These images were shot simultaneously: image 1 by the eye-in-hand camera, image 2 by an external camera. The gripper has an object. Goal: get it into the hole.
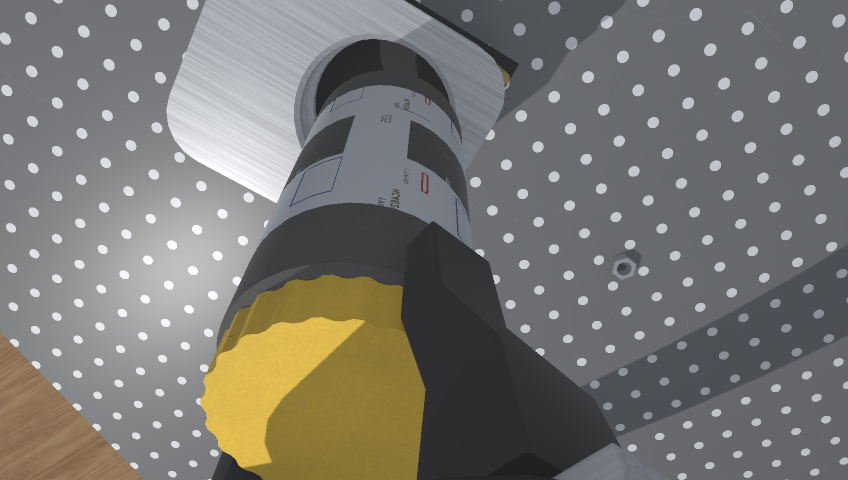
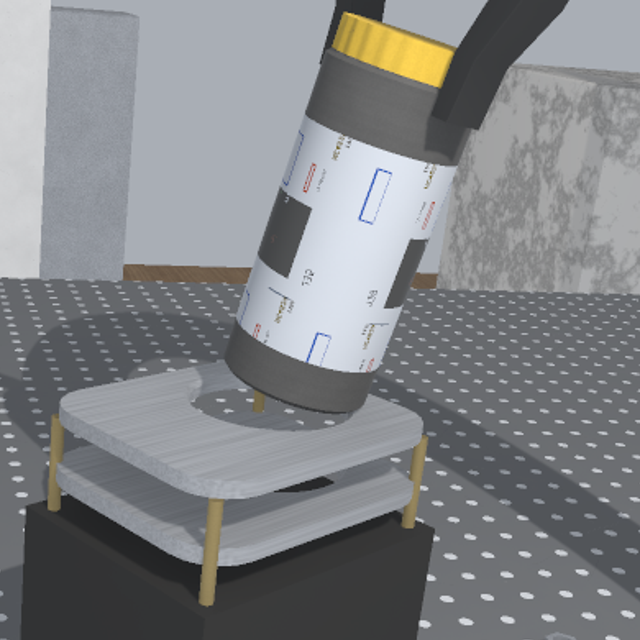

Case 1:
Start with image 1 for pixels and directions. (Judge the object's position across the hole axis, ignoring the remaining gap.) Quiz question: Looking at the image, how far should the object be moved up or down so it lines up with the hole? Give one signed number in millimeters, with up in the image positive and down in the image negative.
+7.2 mm
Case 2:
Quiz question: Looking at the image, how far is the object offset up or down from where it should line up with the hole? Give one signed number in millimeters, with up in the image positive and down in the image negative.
-7.2 mm
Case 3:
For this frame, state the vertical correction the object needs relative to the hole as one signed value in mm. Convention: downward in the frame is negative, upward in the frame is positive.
+7.2 mm
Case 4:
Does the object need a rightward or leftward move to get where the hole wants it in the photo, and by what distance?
Leftward, 6.3 mm
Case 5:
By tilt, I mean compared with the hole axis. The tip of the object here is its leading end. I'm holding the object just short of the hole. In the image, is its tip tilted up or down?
Up
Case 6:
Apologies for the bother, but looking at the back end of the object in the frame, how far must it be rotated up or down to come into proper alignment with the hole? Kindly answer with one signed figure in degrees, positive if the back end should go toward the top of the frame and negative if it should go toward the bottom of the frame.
+12.5°
